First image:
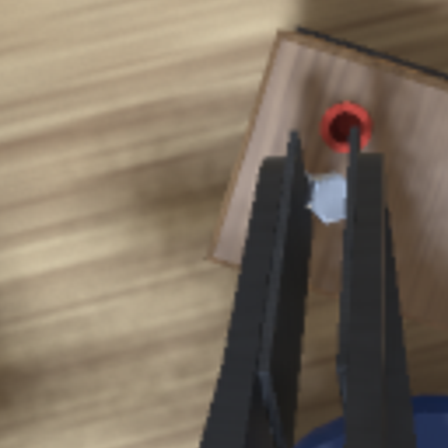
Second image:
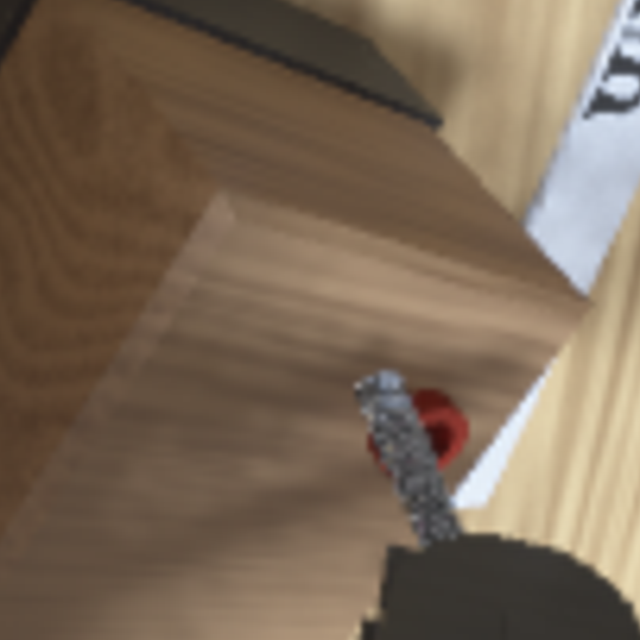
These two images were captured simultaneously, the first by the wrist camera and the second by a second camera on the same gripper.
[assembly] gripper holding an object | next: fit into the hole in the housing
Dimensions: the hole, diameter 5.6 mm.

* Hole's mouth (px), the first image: (346, 128)
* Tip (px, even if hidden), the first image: (291, 178)
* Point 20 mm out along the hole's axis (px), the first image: (335, 140)
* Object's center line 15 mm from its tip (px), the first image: (316, 190)
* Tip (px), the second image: (376, 382)
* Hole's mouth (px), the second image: (426, 446)
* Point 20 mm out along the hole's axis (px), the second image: (548, 602)
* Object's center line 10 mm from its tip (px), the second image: (422, 490)
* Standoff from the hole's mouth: 0.08 cm
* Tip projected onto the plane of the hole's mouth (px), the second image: (371, 376)
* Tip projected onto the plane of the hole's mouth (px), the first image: (292, 178)
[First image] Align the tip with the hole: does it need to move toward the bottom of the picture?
No
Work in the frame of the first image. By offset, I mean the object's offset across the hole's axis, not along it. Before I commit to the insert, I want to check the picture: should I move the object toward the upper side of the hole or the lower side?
Move it toward the upper side in the picture.
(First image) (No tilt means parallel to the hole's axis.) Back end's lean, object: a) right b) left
a
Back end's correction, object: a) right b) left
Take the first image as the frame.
b
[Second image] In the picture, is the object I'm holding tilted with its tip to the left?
No
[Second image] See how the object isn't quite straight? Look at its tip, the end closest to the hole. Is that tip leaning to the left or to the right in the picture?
Right
